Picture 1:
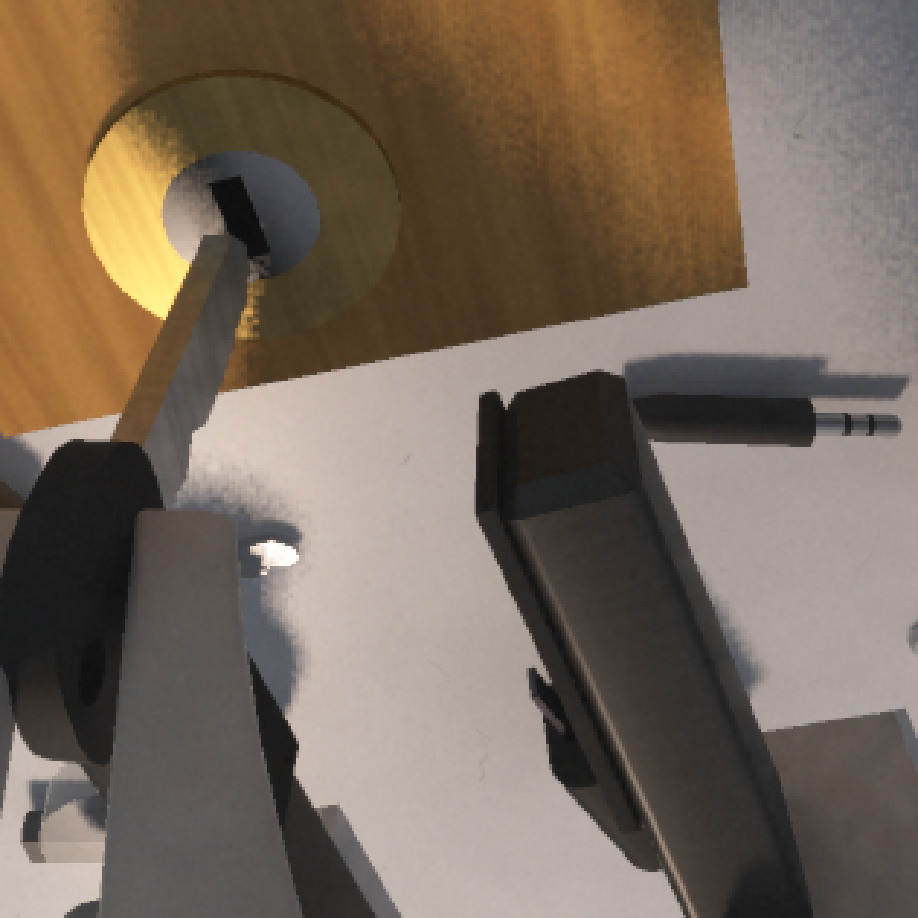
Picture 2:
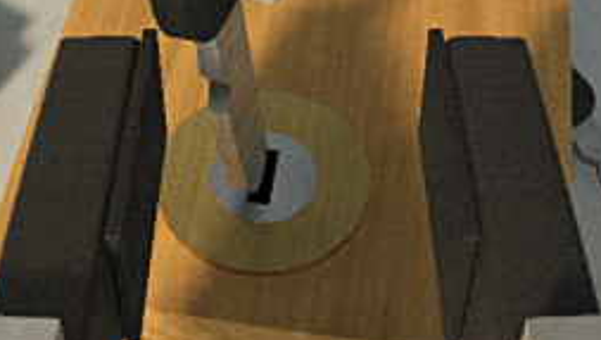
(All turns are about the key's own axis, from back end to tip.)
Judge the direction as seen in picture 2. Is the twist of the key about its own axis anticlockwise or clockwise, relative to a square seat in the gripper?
Anticlockwise

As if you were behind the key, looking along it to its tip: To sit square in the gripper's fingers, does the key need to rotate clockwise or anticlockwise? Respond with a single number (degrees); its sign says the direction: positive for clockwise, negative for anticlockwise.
9
